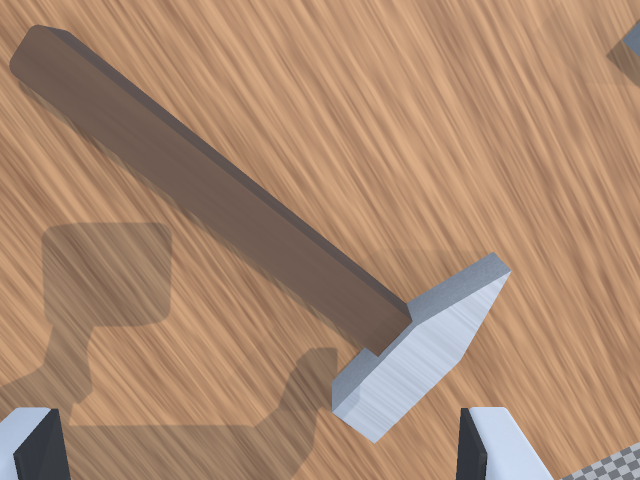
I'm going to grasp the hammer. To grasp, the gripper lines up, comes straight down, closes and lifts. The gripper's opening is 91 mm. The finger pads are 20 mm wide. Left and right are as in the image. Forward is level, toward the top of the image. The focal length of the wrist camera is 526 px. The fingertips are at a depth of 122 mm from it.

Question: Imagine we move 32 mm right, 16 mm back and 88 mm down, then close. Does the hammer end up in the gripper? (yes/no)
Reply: yes
